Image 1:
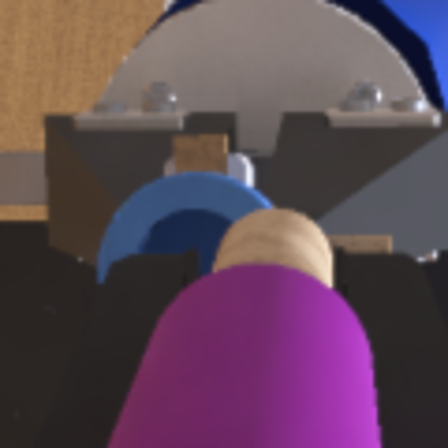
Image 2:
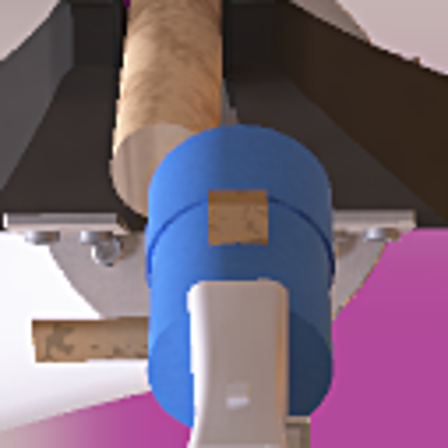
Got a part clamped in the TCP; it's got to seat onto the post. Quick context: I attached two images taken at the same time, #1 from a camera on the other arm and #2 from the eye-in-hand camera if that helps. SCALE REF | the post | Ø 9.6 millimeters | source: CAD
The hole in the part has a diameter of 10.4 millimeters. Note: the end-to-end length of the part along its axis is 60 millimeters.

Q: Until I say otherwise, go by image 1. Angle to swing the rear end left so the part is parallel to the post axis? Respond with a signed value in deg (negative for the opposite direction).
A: -1

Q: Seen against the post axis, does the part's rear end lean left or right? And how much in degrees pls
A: left, 1°

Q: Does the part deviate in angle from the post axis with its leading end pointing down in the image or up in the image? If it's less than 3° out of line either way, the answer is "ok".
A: up

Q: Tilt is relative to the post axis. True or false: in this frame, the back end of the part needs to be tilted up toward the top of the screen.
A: True

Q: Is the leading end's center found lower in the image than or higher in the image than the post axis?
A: lower

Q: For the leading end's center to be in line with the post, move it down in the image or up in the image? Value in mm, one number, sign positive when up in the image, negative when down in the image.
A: +1.0

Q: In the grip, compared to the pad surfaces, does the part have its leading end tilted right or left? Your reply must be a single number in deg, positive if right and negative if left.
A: +1
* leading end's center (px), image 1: [194, 269]
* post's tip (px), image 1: [274, 265]
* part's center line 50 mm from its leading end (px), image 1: [219, 242]
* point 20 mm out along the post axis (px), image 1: [280, 225]
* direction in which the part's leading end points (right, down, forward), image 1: [-0.02, 0.13, -0.99]
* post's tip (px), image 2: [164, 172]
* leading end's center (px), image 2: [240, 201]
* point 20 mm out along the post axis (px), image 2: [153, 304]
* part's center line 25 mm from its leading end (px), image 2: [240, 405]
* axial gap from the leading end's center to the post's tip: 3.3 mm
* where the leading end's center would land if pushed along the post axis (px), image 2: [240, 181]
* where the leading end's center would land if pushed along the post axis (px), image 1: [191, 277]

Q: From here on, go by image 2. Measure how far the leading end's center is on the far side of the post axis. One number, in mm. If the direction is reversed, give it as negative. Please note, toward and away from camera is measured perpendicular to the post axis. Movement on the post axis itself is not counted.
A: +0.3

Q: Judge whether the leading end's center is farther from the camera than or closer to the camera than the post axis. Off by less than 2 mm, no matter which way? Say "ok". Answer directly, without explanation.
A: ok

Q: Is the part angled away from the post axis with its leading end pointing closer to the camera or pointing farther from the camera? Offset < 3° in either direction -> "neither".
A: closer
